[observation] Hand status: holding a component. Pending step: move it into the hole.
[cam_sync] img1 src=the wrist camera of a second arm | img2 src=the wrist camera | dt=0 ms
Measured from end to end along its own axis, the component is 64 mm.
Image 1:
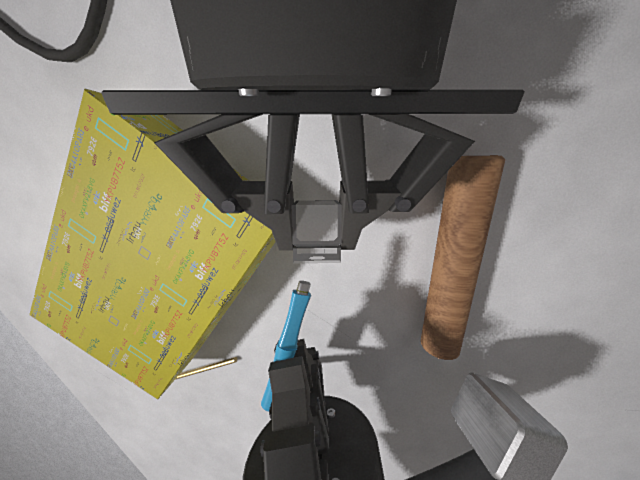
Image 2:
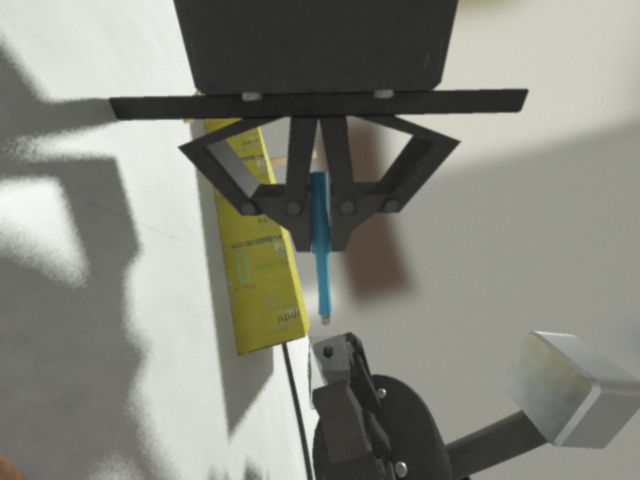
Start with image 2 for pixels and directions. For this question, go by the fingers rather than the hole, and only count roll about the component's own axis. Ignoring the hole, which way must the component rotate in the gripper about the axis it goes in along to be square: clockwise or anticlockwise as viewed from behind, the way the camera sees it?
anticlockwise
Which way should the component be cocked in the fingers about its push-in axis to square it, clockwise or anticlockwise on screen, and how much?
anticlockwise, 13°
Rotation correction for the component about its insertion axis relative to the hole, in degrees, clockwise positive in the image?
-13
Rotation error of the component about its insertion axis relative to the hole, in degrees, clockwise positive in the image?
+13
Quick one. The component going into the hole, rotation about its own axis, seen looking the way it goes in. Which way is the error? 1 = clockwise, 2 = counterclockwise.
1
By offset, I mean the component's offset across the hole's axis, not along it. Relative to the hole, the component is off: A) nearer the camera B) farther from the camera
B
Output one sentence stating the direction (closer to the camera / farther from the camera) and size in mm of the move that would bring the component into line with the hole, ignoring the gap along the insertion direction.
Move it 5.4 mm closer to the camera.
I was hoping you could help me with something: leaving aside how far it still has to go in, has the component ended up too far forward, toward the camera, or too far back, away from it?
back
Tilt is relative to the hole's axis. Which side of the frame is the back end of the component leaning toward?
Left
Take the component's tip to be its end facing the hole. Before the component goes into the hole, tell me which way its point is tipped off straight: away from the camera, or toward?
Toward
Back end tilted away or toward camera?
away
